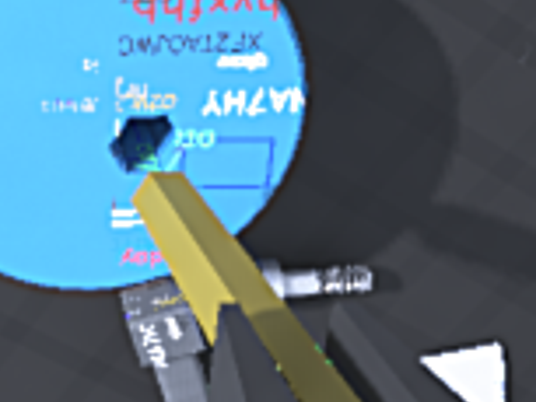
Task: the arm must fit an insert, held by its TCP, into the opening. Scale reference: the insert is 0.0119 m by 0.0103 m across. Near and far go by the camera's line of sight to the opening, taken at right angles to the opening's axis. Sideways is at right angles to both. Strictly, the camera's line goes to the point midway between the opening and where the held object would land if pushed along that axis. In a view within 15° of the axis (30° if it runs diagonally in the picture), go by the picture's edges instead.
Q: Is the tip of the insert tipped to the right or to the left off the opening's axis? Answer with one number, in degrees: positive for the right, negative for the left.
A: -5
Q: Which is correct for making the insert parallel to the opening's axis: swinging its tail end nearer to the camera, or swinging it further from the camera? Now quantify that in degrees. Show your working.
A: If it were straight, the insert would be seen about 32° from end-on
It's seen about 22° from end-on
Its tail end leans 32 - 22 = 10° nearer to the camera, so its tip points further from the camera
=> 10° further
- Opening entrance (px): x=147, y=146
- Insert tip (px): x=164, y=199
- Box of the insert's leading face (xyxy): [131, 171, 196, 227]
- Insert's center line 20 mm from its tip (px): x=190, y=240
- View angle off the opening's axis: 29°
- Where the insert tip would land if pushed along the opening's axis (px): x=146, y=145
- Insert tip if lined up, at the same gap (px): x=165, y=200
